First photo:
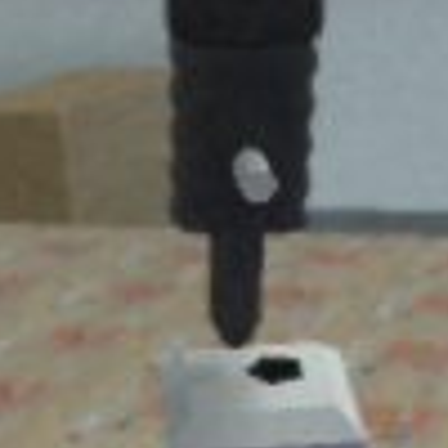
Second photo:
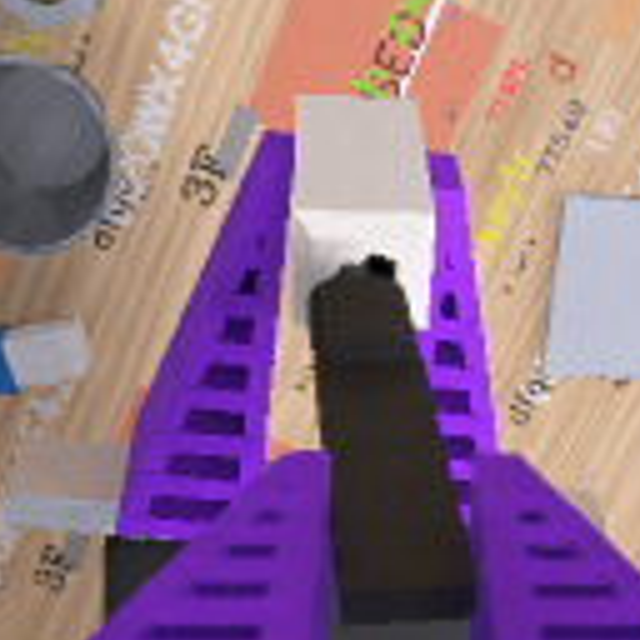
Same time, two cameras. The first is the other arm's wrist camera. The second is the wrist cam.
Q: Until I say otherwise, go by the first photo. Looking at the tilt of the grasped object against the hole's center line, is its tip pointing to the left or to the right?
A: Left
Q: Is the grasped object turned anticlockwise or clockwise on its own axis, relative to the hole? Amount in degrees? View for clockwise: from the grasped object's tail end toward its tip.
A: Can't tell exactly from this view: somewhere between 8° clockwise and 25° anticlockwise. A closer look or another angle would help.
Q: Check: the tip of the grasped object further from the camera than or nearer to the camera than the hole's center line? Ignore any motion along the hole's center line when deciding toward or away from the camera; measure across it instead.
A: Further
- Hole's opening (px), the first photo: (275, 369)
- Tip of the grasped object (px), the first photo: (234, 344)
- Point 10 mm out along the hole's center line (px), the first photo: (275, 269)
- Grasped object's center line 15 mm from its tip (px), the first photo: (239, 184)
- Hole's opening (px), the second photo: (377, 272)
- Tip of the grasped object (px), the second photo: (349, 269)
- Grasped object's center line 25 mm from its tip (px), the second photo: (367, 366)
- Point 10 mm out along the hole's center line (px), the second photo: (380, 311)
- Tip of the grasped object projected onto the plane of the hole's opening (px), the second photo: (349, 261)
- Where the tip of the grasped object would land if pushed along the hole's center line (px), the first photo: (235, 364)
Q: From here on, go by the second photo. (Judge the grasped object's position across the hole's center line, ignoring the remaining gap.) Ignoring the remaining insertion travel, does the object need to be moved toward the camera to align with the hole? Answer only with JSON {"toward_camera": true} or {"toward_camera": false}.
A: {"toward_camera": false}
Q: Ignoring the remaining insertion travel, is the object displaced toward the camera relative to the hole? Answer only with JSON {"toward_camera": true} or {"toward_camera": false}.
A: {"toward_camera": true}
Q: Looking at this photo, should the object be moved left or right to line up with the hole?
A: It should be moved right.
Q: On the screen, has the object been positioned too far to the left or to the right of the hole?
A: It has been positioned too far to the left.
